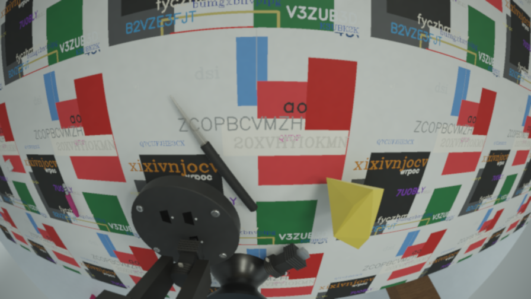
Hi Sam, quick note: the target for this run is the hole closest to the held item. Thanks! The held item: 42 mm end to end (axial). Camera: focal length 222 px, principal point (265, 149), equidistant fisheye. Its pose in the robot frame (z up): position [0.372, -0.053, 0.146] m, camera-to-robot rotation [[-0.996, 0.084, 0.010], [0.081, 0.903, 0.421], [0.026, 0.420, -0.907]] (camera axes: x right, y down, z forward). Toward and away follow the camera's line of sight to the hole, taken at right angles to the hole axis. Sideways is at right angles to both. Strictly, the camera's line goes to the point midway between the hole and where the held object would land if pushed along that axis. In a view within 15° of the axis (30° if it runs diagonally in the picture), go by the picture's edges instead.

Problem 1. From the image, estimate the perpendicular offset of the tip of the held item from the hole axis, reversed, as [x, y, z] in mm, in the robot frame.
[0.0, 0.1, 0.0]
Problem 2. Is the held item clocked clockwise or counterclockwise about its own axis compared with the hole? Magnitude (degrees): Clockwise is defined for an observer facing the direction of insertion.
0°
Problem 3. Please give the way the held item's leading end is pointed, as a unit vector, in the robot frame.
[0.00, 0.00, -1.00]
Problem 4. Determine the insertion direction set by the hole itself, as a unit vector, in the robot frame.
[0.00, 0.00, -1.00]
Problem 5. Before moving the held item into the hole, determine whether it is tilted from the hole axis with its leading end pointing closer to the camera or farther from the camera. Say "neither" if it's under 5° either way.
neither
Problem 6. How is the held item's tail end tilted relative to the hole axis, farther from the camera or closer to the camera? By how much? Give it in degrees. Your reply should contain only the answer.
0°
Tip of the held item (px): (194, 242)
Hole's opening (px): (194, 241)
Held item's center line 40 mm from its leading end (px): (184, 279)
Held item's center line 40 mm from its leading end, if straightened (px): (184, 279)
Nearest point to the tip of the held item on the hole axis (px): (194, 242)
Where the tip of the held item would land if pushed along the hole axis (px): (194, 241)
